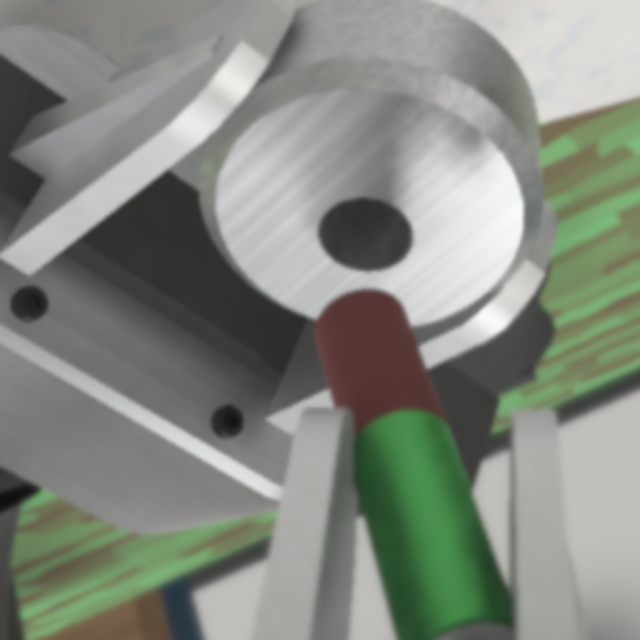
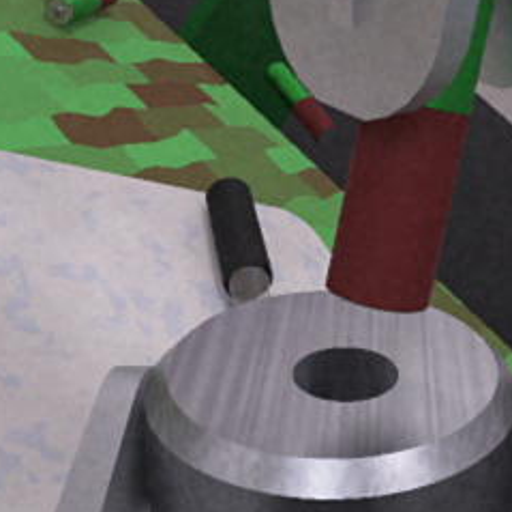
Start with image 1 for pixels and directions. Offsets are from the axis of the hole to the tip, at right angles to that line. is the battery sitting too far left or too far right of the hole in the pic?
too far right
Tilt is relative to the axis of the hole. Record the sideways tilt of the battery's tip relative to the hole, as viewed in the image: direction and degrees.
Left, 16°
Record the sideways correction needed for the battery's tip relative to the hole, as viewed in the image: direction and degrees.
Right, 16°
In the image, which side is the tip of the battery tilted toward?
Left
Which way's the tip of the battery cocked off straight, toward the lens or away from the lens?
Away
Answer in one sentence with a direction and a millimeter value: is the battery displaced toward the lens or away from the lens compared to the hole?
It is displaced 4.2 mm away from the lens.
